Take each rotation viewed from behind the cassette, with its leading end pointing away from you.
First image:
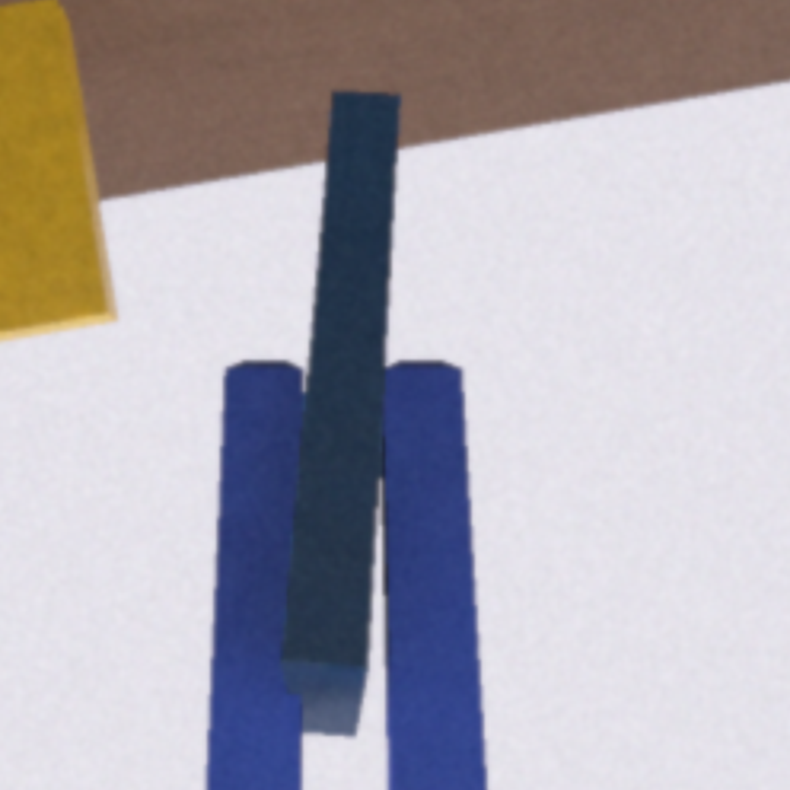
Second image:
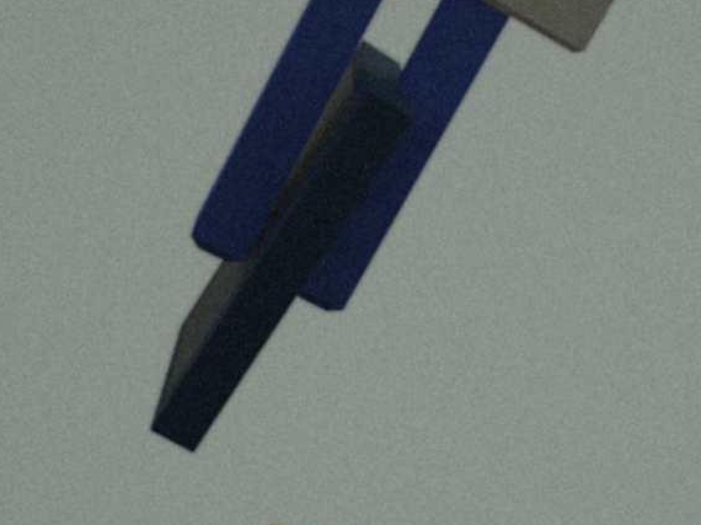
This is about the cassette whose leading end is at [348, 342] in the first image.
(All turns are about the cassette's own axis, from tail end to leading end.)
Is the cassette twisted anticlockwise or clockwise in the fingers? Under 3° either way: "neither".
anticlockwise
